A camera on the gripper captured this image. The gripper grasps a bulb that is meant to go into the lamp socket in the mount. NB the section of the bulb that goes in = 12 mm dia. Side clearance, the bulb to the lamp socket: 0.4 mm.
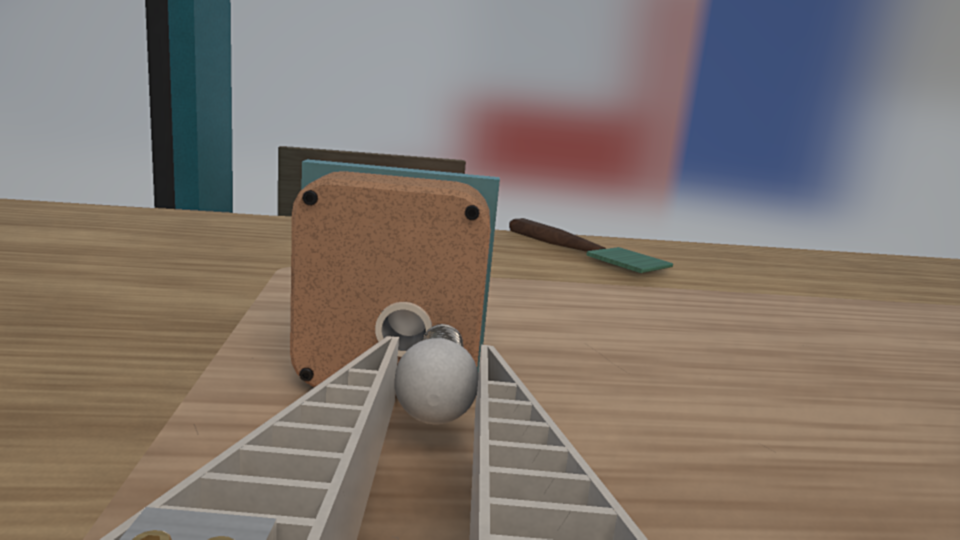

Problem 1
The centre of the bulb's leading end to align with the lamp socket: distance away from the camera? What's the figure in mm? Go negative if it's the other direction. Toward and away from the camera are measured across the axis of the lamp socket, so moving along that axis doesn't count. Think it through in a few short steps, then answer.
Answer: Leading end at (442, 342), lamp socket at (403, 330)
Gap along the axis ≈ 0.2 mm
Pushed straight in, it lands at (443, 342)
Its miss has a component of 2.1 px away from the camera
Scale that way ≈ 3.26 px/mm
Offset = 2.1 / 3.26 = 0.6 mm
Final answer: -0.6
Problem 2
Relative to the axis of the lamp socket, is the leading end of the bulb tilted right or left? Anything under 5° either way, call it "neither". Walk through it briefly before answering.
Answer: Leading end at (442, 342)
30 mm back along its center line: (435, 389)
If it were straight, that would be at (434, 389)
The difference has a component of 0.4 px right
At about 4.13 px/mm, that's 0.4 / 4.13 = 0.1 mm
Its back end leans asin(0.1 / 30) = 0° that way
Final answer: neither
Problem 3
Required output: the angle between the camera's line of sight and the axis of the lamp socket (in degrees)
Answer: 22°
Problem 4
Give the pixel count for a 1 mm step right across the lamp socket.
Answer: 3.5
